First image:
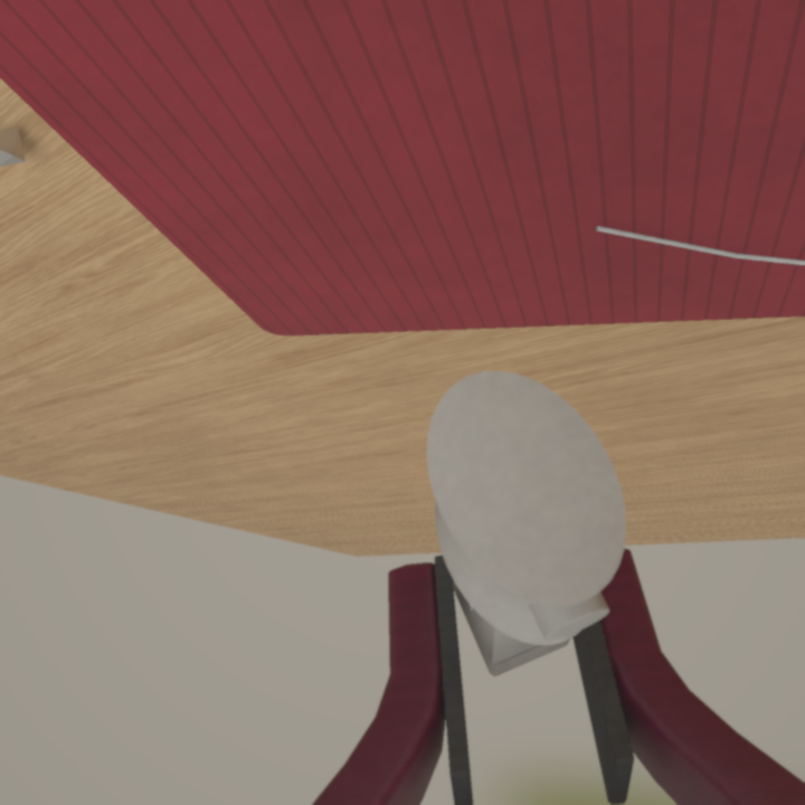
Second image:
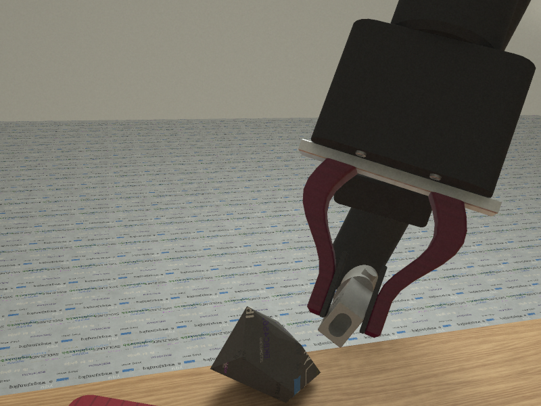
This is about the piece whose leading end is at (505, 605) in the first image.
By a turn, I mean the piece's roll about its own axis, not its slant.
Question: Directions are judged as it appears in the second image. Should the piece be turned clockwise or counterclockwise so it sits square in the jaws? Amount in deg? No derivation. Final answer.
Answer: 17.8° counterclockwise
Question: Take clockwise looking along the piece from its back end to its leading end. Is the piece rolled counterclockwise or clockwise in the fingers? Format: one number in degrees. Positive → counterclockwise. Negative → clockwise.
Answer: 17.8
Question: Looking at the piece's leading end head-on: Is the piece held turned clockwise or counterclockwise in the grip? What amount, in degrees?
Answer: 17.8° clockwise
